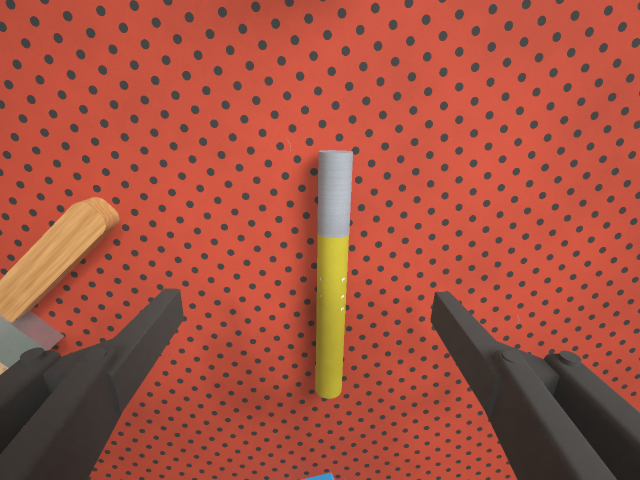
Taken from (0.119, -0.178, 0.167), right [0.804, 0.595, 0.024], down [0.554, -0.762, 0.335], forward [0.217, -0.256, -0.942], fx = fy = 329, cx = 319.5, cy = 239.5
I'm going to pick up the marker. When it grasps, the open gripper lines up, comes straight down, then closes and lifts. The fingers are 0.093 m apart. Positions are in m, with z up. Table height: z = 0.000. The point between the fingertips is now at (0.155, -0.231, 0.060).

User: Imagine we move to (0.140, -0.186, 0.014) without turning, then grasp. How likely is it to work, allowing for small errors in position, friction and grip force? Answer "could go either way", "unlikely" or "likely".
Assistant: could go either way
